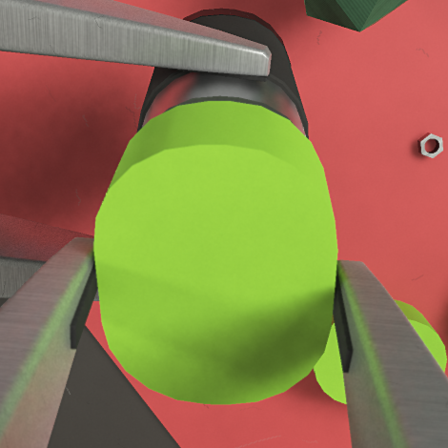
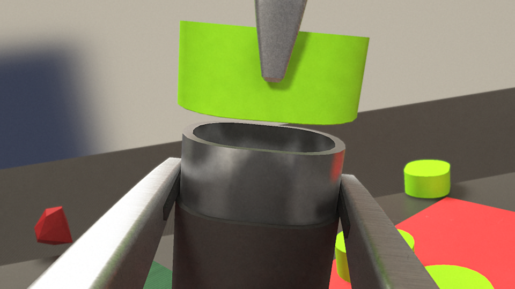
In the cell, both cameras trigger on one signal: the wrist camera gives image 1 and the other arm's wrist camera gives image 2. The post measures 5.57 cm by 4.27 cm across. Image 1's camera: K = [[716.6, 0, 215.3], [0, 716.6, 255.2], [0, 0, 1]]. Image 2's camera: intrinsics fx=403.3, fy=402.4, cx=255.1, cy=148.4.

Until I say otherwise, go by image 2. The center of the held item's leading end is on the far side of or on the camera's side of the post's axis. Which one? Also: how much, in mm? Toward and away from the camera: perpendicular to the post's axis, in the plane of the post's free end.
far side, 0.2 mm
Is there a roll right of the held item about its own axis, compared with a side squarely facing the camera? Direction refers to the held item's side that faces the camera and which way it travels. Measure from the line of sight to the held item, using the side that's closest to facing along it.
yes
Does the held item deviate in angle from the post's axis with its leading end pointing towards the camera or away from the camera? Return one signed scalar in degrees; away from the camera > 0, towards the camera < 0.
2
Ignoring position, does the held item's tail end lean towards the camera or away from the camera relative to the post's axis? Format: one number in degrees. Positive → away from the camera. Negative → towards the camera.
-2
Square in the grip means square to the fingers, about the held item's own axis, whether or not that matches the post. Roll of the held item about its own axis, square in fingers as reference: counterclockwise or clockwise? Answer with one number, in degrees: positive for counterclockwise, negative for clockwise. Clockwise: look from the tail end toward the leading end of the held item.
5
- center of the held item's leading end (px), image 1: (220, 228)
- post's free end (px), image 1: (219, 209)
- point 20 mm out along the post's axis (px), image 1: (219, 249)
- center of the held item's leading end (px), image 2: (266, 106)
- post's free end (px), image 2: (264, 135)
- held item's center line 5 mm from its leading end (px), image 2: (268, 92)
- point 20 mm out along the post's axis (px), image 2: (269, 77)
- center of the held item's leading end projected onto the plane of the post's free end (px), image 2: (263, 135)
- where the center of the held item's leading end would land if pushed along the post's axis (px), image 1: (220, 209)
